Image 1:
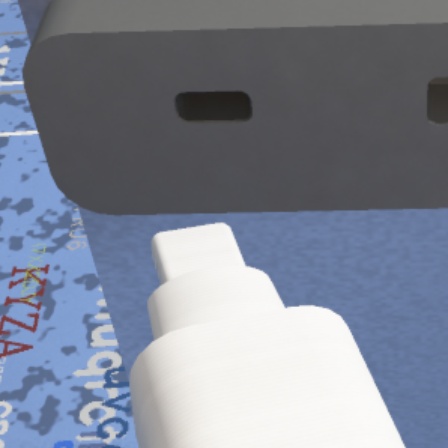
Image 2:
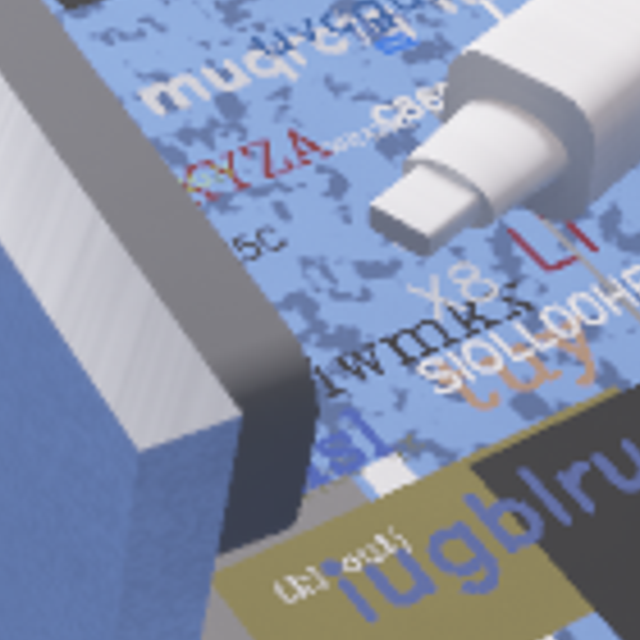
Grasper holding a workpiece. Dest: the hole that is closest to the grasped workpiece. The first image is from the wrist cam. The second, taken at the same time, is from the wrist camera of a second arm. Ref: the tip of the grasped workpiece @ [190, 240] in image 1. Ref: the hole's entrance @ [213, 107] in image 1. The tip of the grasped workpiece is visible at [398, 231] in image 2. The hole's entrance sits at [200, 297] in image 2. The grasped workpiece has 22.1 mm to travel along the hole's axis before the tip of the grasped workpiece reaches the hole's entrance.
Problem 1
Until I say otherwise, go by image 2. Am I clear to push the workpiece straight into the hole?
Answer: Not yet. Swing the workpiece's back end 15° down in the image and 12° closer to the camera, pivoting on its leading end. Turn it 6° counterclockwise, as seen from its back end. Then slide it straight in.
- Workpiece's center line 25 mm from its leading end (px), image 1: [258, 430]
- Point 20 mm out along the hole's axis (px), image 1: [193, 226]
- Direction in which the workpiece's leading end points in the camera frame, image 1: [-0.32, -0.68, 0.66]
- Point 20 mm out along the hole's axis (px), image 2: [380, 237]
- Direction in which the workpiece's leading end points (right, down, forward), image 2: [-0.69, 0.48, -0.54]
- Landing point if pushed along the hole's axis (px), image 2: [200, 297]
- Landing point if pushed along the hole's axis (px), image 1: [213, 107]
